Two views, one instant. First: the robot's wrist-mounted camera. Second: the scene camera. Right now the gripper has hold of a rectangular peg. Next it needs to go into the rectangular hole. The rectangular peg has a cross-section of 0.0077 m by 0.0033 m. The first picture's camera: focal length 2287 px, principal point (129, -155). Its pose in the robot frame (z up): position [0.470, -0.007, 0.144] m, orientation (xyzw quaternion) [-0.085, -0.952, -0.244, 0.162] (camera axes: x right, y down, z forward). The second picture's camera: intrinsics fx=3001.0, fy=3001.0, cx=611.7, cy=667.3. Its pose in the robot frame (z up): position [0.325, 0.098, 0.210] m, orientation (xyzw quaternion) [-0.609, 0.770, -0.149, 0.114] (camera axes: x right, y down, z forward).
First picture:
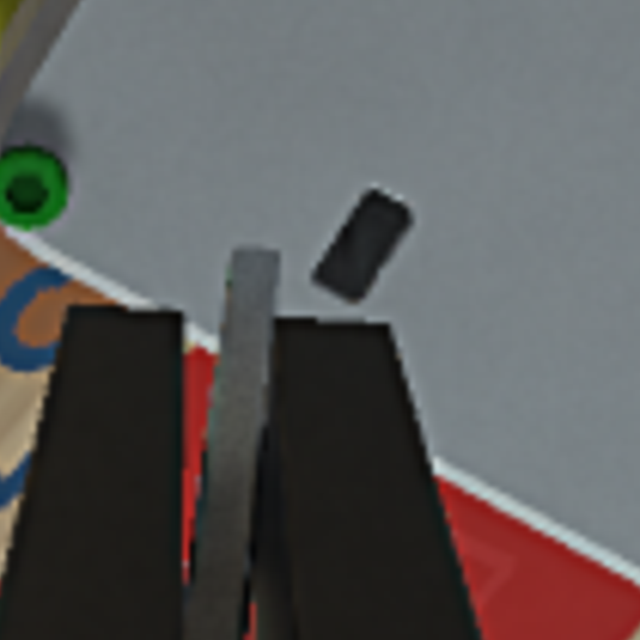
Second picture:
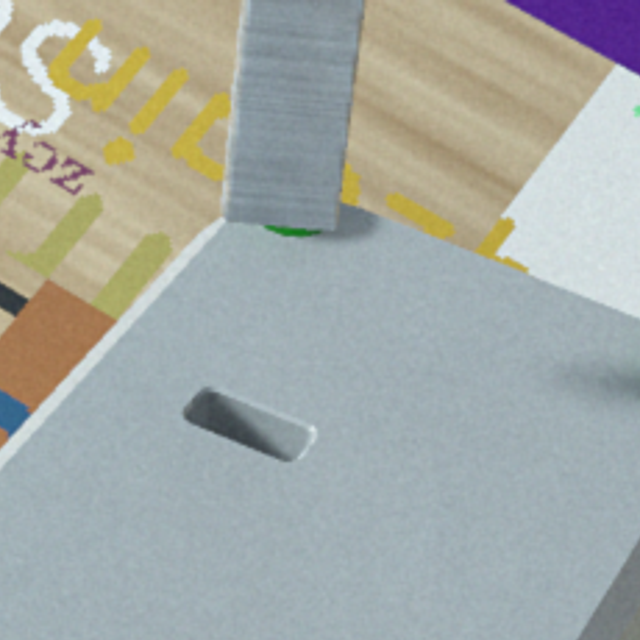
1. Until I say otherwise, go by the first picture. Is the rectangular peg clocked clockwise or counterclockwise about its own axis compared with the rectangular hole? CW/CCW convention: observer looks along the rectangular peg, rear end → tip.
Counterclockwise
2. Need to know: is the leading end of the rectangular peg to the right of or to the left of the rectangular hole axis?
Left
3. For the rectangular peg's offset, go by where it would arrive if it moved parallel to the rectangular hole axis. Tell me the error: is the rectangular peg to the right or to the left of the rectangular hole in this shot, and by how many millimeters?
To the left, 7.9 millimeters
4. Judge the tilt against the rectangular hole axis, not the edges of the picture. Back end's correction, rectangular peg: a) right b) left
a
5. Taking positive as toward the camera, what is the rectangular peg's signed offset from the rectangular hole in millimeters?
+2.3 mm
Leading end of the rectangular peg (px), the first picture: (252, 299)
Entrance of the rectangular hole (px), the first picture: (363, 246)
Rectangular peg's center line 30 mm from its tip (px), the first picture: (224, 545)
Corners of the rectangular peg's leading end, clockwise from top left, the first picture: (231, 243), (281, 248), (273, 353), (224, 349)
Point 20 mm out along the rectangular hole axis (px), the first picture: (385, 379)
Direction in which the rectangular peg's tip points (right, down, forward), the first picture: [0.10, -0.25, 0.96]
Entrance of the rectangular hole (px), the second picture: (250, 423)
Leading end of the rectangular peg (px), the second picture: (279, 214)
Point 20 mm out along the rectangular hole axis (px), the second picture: (281, 183)
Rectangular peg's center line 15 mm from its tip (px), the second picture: (301, 15)
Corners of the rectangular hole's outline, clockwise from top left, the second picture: (208, 385), (318, 430), (292, 462), (181, 417)
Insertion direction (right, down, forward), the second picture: [-0.18, 0.70, 0.69]
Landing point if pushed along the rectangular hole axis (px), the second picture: (261, 347)
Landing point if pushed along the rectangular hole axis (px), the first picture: (248, 228)
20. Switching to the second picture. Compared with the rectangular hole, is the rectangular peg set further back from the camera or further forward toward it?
Further back
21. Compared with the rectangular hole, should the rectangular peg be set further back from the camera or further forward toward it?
Further forward
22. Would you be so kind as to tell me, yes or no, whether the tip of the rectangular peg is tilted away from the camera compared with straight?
No
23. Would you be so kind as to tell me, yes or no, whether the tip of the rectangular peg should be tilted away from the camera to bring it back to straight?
Yes
